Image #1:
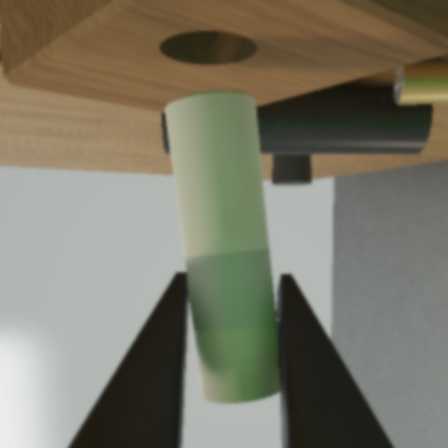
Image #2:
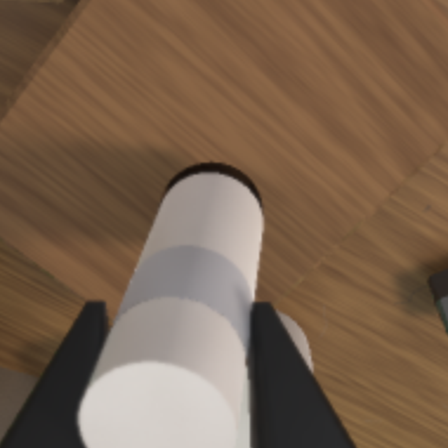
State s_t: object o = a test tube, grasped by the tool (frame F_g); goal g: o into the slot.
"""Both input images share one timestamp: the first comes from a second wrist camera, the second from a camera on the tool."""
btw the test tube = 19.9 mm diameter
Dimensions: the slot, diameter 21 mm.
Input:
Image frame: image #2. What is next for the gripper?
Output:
Tilt the test tube's back end 6 degrees to the right, pivoting on its tip. Move the test tube 2 mm further from the camera. Then slide it straight in.
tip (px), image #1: (209, 100)
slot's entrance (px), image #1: (208, 49)
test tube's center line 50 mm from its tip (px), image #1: (234, 323)
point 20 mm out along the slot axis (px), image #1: (210, 146)
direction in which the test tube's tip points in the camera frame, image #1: [-0.11, -0.98, -0.16]
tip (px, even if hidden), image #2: (211, 221)
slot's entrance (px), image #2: (210, 212)
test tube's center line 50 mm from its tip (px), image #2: (175, 360)
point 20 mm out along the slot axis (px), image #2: (210, 255)
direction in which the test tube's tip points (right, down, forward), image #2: [0.12, -0.55, 0.83]
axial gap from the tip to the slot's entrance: 10 mm
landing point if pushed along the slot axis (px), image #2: (211, 202)
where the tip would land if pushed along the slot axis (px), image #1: (208, 53)
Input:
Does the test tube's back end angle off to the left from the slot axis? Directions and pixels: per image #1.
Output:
no
